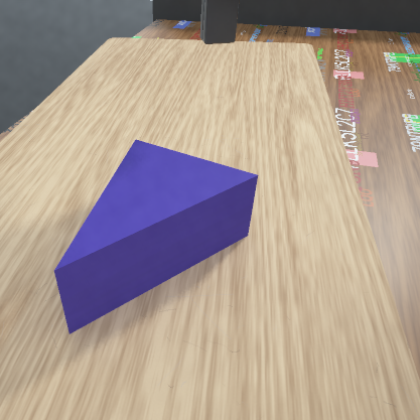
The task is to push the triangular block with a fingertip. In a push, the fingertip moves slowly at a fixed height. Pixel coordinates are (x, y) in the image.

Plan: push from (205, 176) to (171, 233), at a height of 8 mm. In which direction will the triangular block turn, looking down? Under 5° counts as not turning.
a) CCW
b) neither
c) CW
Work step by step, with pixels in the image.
In the image, it goes mostly down.
The center of mass is at (156, 217). Projected to the push's height, it's at (157, 234).
The push's line passes right of the center of mass.
Pushing down, right of the center of mass, turns it clockwise.
Answer: c
